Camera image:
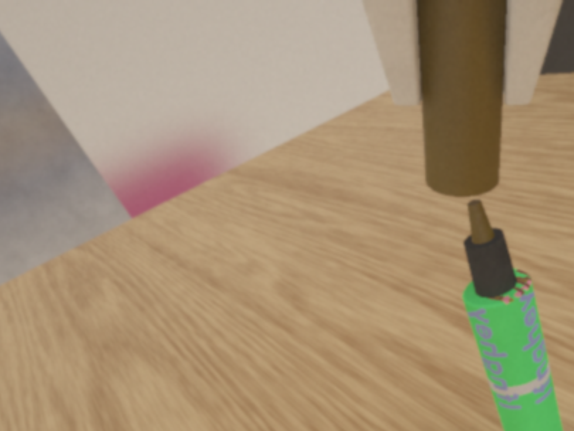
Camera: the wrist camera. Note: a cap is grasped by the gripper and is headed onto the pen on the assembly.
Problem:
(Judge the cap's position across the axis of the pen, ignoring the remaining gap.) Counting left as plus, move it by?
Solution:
-1.3 mm
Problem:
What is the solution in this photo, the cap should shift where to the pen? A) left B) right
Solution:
B
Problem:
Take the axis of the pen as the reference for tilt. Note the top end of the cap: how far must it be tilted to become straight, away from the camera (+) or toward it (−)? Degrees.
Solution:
5°
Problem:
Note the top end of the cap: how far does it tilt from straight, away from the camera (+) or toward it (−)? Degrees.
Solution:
-5°
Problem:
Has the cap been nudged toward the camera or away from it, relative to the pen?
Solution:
Toward it
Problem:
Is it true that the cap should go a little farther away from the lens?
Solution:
Yes
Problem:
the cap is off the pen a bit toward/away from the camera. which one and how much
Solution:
toward, 2.6 mm
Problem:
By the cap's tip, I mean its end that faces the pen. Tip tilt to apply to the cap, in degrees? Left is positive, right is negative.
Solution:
-15°
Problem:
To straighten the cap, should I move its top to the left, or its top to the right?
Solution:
Top to the left
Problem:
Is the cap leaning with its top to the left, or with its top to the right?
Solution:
Top to the right
